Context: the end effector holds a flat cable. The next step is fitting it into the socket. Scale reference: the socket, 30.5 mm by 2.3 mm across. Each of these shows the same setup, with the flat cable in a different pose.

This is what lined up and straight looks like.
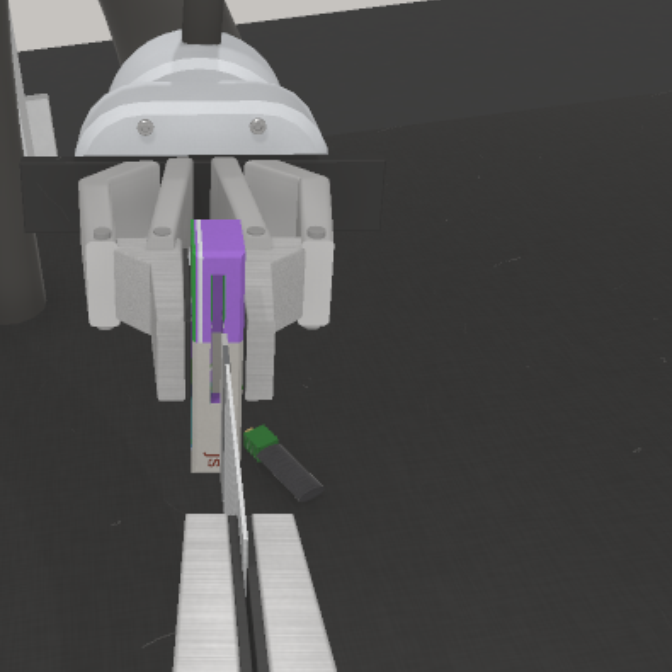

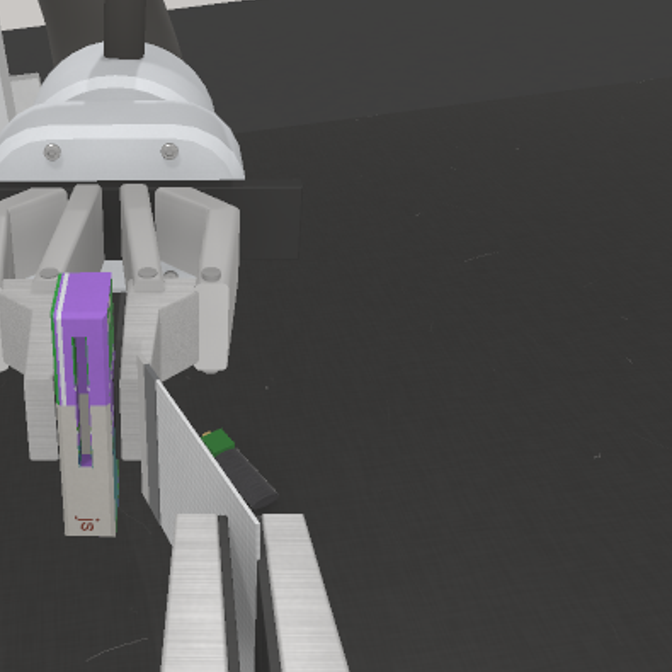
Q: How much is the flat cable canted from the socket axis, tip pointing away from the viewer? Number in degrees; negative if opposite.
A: +8.7

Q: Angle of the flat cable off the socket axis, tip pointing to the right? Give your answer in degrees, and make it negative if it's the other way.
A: -18.8

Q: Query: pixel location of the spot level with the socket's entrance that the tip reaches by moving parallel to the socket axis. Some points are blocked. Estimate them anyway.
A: [143, 398]

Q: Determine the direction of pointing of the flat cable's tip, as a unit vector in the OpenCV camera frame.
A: [-0.31, -0.27, 0.91]

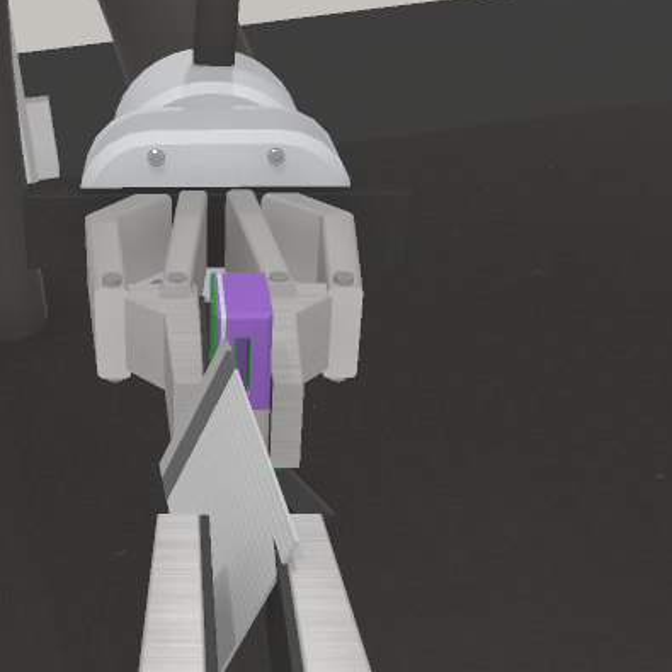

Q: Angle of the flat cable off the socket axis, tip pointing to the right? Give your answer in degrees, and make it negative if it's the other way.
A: -7.5

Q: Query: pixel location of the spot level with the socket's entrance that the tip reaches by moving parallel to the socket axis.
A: [192, 400]

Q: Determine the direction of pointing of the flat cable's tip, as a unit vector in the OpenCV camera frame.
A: [-0.11, -0.37, 0.92]

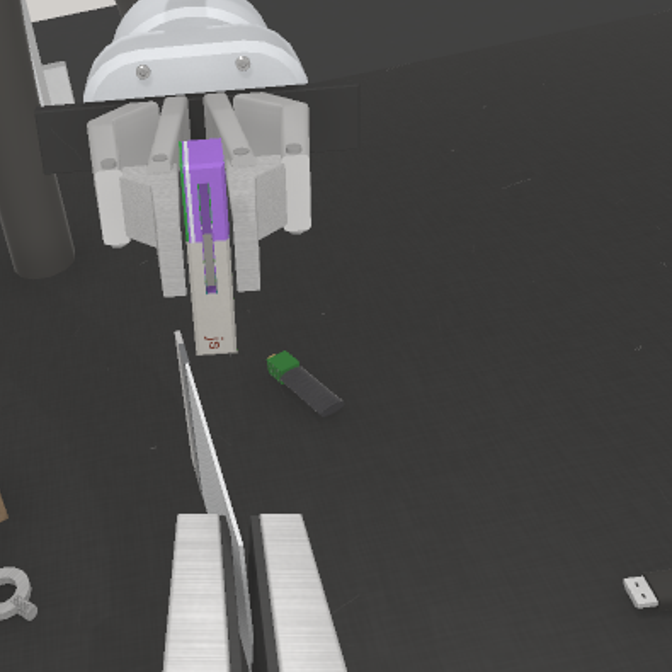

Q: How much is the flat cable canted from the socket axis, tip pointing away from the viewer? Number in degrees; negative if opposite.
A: 0.0

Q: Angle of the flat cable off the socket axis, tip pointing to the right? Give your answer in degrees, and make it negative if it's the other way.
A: -8.7

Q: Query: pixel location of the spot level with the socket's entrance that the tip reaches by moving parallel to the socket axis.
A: [180, 238]

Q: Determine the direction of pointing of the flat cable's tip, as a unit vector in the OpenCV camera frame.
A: [-0.13, -0.40, 0.91]

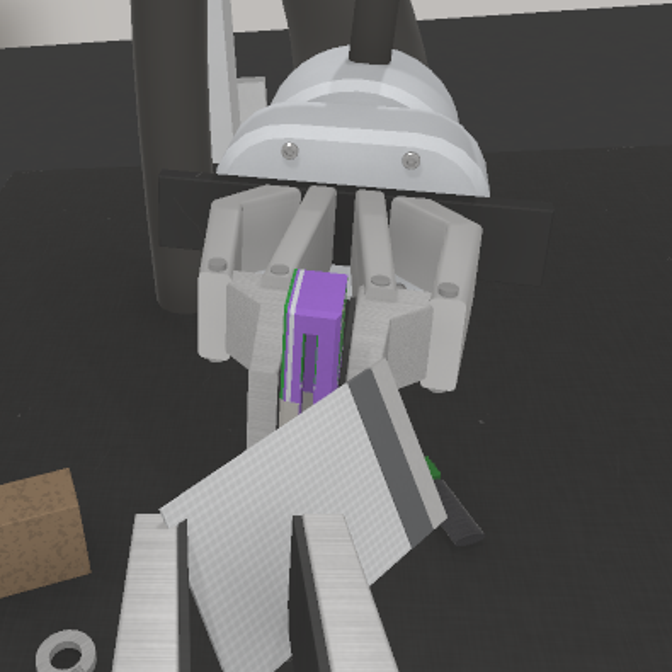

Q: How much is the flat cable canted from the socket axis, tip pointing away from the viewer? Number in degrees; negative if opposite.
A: -3.5

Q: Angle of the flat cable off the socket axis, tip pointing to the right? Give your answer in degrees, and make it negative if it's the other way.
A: +34.0

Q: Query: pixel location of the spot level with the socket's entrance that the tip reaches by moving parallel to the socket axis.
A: [415, 387]

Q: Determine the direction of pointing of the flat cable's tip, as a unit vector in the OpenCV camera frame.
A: [0.76, -0.31, 0.58]

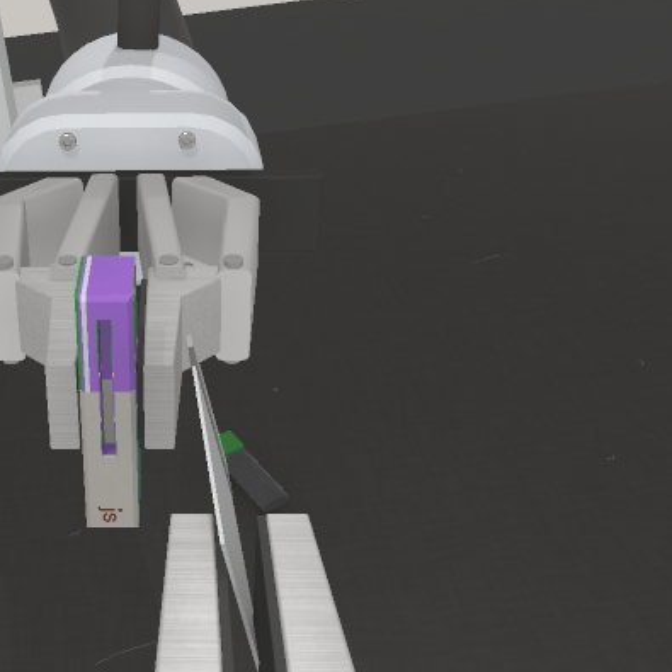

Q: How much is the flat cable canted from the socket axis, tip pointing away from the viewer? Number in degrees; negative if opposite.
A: +0.6

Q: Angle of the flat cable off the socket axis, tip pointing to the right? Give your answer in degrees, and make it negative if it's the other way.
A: -3.8

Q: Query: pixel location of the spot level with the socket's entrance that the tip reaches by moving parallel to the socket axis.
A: [206, 390]

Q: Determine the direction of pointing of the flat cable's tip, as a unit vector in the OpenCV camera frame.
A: [-0.05, -0.38, 0.92]
